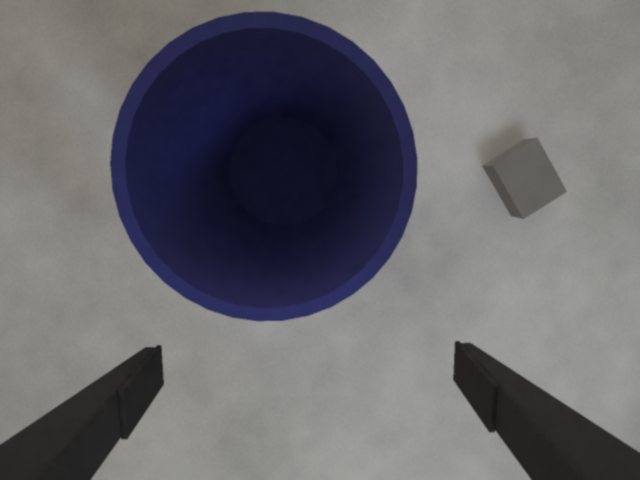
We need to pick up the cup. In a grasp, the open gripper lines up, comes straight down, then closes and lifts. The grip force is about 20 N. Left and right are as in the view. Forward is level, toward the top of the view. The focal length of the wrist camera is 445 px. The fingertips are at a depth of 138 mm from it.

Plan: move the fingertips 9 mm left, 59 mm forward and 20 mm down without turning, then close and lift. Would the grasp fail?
No

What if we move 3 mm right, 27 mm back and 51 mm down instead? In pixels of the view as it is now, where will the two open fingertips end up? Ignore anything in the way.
[211, 372] and [419, 369]

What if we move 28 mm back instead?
[168, 448] and [449, 443]

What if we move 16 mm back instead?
[166, 413] and [451, 408]

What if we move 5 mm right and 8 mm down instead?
[186, 353] and [460, 349]

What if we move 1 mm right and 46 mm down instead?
[202, 315] and [420, 313]

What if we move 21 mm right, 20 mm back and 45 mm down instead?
[251, 362] and [466, 359]

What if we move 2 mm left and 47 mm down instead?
[195, 315] and [413, 313]
